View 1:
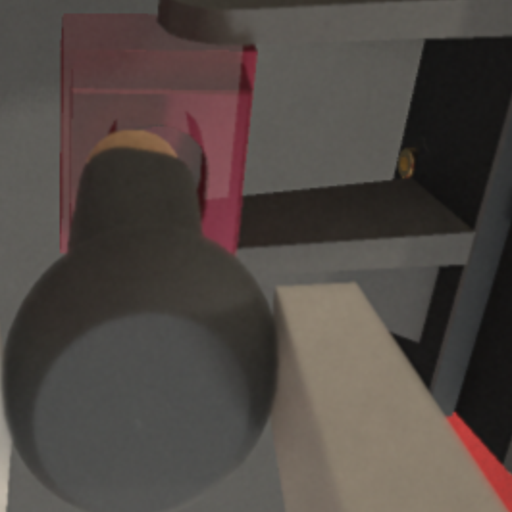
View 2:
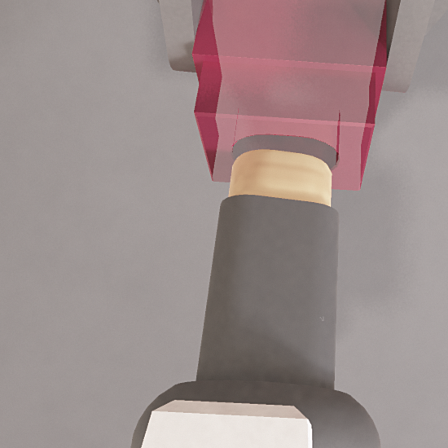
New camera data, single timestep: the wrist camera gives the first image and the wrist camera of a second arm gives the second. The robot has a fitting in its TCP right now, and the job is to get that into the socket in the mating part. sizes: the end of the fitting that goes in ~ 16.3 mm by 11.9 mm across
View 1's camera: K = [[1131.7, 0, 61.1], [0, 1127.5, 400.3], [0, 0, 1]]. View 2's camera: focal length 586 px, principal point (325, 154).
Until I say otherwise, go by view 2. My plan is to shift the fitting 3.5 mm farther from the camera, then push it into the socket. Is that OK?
Not yet. That move goes the wrong way. Twist the fitting 9 degrees counterclockwise, as seen from its back end. Shift the fitting 3.5 mm closer to the camera. Then guide it straight in.
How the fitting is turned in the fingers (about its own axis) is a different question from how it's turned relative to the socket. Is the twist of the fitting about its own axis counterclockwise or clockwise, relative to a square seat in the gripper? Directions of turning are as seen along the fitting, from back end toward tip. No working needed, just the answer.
clockwise
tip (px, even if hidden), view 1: (128, 187)
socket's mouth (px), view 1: (155, 190)
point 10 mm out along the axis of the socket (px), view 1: (159, 227)
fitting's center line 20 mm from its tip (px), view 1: (132, 268)
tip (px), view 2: (282, 168)
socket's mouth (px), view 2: (285, 157)
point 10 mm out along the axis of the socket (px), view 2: (279, 214)
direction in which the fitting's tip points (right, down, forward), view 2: [0.04, -0.87, 0.50]
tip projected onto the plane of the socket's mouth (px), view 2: (282, 167)
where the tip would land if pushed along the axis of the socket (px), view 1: (128, 186)
